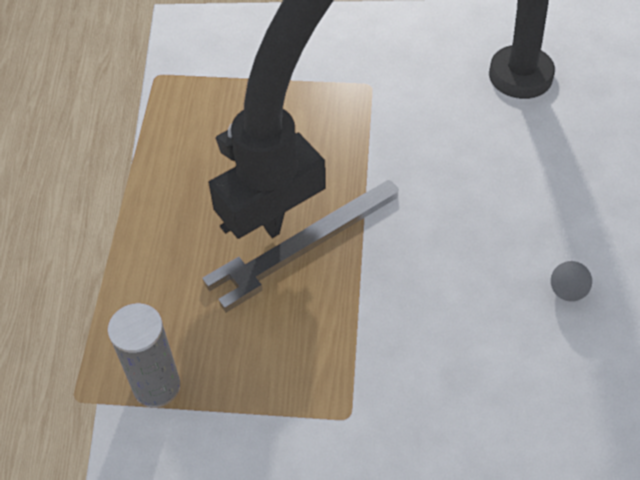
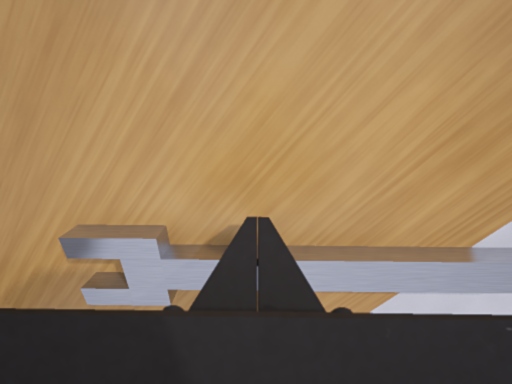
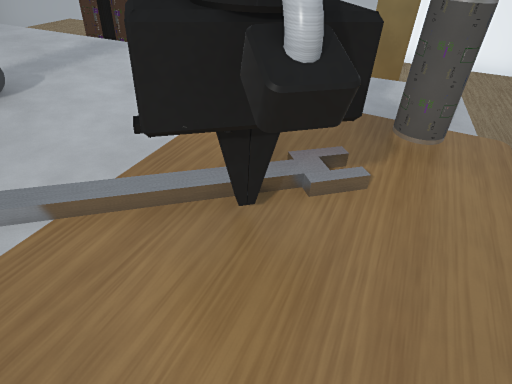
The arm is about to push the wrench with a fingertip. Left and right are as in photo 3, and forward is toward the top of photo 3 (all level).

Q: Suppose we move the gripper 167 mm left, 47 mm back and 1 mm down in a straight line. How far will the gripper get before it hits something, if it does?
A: All the way
